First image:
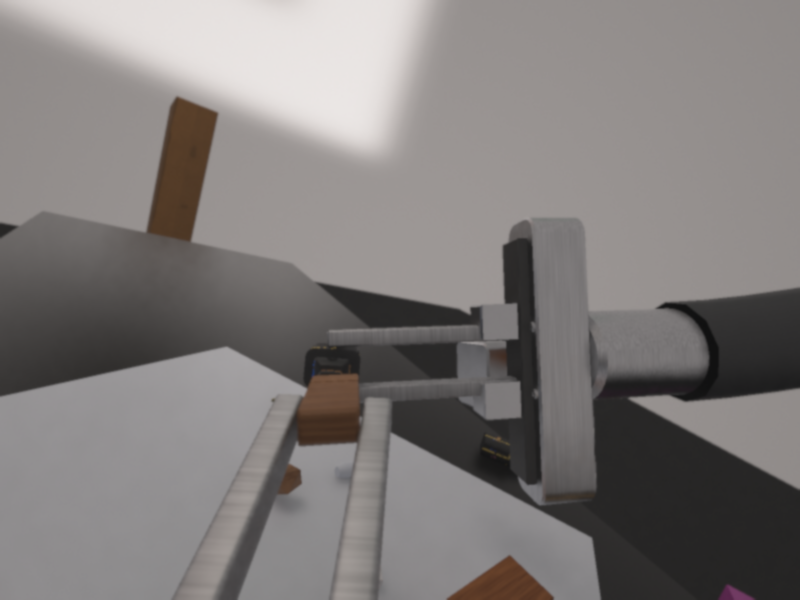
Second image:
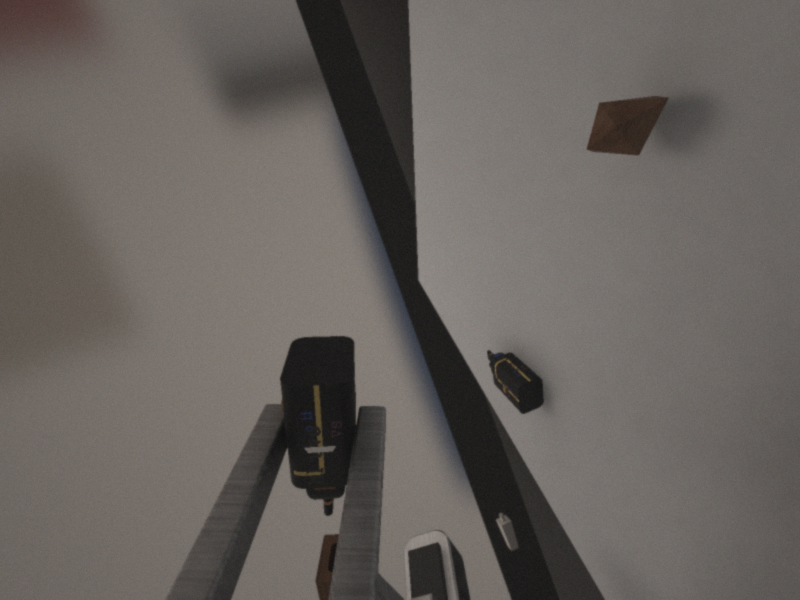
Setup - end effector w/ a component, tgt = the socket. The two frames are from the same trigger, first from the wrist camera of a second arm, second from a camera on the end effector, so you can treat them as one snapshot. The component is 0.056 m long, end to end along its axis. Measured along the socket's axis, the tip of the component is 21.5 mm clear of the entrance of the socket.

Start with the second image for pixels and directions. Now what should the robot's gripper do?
Swing the component's tail end 4° left, pivoting on its leading end. Roll it 6° clockwise, as seen from its tail end. Shift the component 1.4 mm left and 3.2 mm to the near side. Then slide it straight in.
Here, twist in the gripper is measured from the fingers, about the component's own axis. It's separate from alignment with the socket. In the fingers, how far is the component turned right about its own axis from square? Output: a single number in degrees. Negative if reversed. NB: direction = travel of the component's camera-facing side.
6
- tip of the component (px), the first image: (329, 376)
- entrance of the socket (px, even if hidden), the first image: (335, 388)
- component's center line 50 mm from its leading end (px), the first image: (334, 361)
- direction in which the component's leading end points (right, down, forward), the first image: [0.13, -0.04, -0.99]
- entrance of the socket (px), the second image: (334, 556)
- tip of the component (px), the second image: (329, 503)
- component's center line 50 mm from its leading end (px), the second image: (321, 376)
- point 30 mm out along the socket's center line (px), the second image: (323, 494)
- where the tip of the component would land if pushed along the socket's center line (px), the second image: (336, 547)
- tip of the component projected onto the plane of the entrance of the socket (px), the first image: (326, 389)
